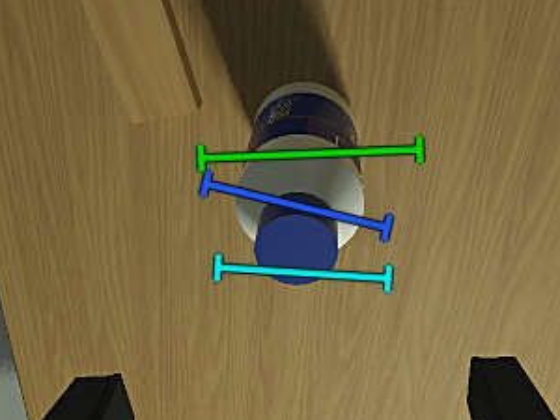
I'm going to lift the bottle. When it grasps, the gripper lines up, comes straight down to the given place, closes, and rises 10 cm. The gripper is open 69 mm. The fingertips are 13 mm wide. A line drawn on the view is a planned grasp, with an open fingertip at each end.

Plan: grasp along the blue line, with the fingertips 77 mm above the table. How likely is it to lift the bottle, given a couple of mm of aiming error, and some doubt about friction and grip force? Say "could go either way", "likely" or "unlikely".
likely
